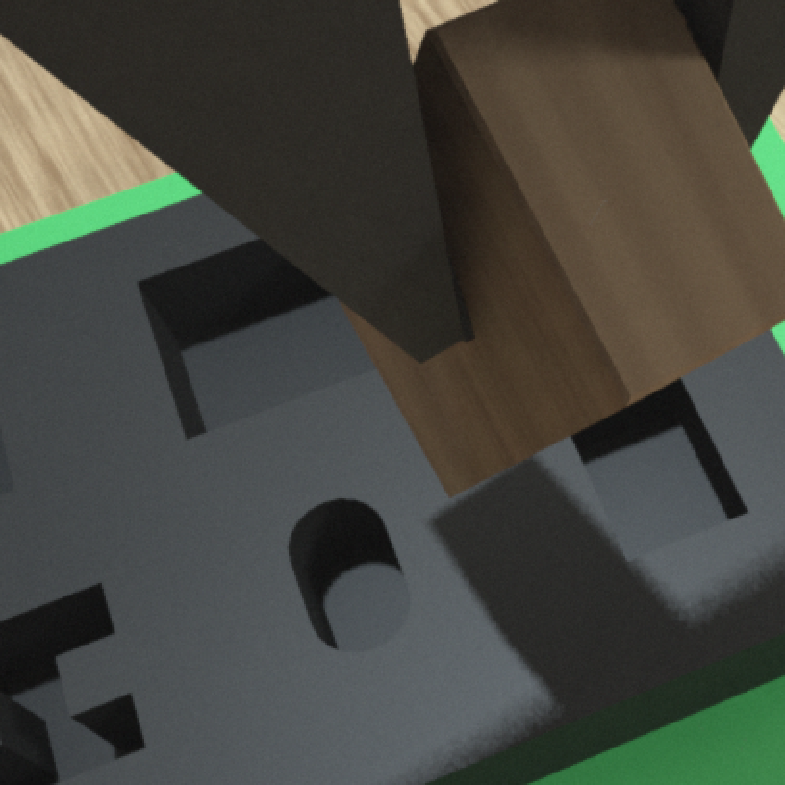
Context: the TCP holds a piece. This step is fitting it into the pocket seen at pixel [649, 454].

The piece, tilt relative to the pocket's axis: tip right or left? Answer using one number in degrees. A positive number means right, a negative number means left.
-17
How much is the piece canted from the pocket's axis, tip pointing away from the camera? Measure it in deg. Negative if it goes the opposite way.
27
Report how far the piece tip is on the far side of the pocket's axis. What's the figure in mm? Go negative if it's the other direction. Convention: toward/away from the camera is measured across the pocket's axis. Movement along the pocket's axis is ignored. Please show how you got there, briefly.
Tip at [455, 360], pocket at [649, 454]
Gap along the axis ≈ 38.6 mm
Pushed straight in, it lands at [505, 500]
Its miss has a component of 11.5 px towards the camera
Scale that way ≈ 5.71 px/mm
Offset = 11.5 / 5.71 = 2.0 mm
So: -2.0
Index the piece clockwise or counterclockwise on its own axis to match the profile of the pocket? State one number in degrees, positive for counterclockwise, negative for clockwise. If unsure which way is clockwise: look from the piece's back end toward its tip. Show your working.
Across its tip, its midline runs from [398, 257] to [510, 461]
Matched to the pocket, that would run from [417, 250] to [492, 468]
So it's rolled about 10° counterclockwise
So: -10
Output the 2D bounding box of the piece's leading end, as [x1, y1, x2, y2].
[334, 228, 569, 493]
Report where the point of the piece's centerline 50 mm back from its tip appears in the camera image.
[554, 256]
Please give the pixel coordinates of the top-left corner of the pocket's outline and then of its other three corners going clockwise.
[553, 400], [669, 355], [749, 512], [627, 561]
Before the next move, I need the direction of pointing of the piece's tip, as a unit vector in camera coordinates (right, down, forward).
[-0.35, 0.03, 0.94]
